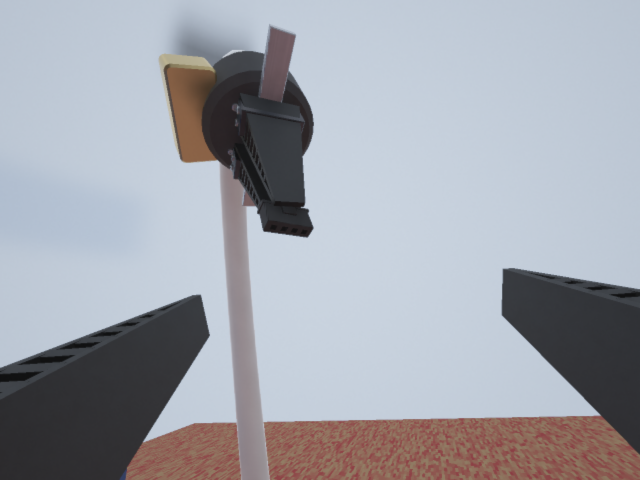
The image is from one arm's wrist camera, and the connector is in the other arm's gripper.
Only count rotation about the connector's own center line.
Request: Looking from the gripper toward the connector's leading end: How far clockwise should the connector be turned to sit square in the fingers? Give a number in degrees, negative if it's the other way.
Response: 10
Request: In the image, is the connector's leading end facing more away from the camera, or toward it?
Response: Toward
